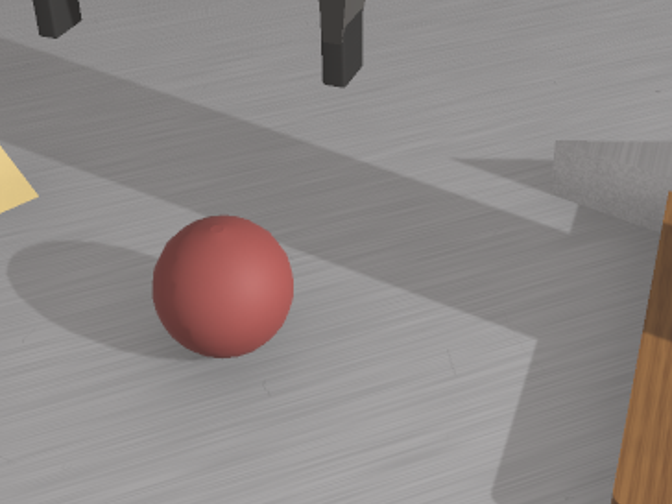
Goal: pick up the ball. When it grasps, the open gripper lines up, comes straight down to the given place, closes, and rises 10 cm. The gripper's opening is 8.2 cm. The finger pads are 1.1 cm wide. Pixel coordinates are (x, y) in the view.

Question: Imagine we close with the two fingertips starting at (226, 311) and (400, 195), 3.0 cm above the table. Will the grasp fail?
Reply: Yes
